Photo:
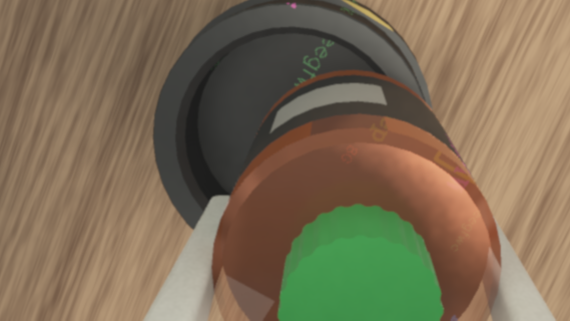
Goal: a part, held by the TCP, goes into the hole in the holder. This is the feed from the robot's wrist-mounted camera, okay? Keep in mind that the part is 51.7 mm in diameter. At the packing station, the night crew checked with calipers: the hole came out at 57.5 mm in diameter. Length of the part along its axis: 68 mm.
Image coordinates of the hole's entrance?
(291, 142)
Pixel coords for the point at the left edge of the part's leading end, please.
(261, 147)
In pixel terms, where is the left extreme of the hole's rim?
(184, 118)
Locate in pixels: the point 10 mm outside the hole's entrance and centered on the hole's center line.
(287, 154)
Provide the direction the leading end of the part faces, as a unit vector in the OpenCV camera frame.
[-0.04, -0.16, 0.99]
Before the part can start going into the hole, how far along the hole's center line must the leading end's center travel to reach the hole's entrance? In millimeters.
1.3 mm
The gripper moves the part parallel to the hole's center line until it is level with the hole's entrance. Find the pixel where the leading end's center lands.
(350, 163)
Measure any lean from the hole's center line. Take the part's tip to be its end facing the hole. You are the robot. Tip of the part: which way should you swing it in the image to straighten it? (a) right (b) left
a
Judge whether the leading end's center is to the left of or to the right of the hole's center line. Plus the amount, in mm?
right, 16.4 mm
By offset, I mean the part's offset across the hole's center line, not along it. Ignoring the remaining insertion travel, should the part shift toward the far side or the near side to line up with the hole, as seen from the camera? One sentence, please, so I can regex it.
It should shift toward the near side.
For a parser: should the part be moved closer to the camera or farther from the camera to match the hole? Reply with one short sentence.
It should be moved closer to the camera.
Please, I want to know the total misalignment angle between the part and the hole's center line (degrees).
3°
